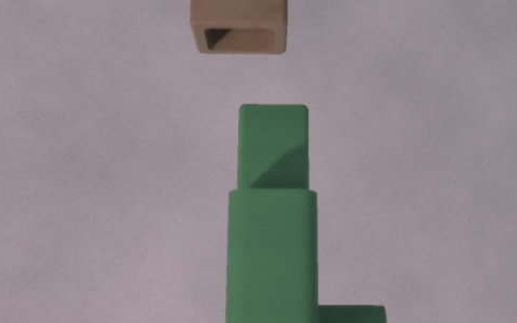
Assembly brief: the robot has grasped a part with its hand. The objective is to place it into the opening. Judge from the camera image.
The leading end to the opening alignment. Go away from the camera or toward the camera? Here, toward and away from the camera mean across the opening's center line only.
away
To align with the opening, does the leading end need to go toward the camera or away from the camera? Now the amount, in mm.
away, 2 mm
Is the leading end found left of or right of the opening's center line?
right
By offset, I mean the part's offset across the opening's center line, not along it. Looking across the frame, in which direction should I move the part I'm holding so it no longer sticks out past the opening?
To the left.
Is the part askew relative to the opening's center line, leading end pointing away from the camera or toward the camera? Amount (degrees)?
away, 6°
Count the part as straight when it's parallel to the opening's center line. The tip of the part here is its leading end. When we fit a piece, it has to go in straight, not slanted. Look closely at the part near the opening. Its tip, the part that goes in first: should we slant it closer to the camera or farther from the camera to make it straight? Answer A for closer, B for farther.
A
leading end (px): x=273, y=115
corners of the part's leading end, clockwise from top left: x=240, y=103, x=307, y=104, x=304, y=126, x=242, y=125
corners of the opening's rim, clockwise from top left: x=203, y=27, x=274, y=28, x=274, y=51, x=208, y=50
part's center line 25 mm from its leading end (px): x=272, y=300
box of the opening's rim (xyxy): [203, 27, 274, 51]
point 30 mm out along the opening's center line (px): x=236, y=252
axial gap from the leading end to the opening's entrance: 12 mm
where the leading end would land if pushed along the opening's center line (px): x=274, y=35
